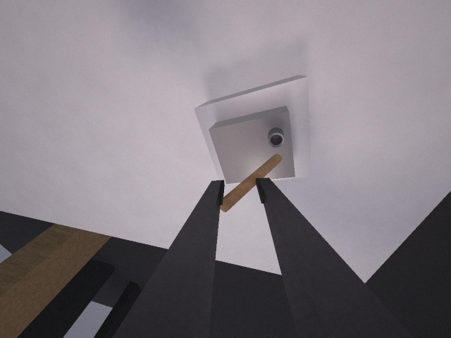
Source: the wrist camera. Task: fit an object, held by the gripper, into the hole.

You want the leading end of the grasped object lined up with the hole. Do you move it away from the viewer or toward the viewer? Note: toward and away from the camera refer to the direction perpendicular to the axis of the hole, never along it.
toward
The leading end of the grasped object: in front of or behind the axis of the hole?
behind
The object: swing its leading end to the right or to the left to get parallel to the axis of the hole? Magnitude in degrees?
29° left
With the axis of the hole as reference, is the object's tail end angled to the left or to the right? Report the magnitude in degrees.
29° left
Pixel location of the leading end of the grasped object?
x=277, y=158
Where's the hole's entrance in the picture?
x=276, y=140
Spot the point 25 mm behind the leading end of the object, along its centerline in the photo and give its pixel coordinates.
x=260, y=173
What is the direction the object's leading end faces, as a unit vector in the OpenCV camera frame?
[0.66, -0.46, 0.59]
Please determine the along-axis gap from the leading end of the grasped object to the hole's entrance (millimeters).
8
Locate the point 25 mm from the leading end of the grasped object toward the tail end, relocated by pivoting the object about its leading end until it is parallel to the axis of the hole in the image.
x=279, y=175
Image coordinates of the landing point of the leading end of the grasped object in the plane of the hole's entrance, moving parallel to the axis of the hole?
x=277, y=153
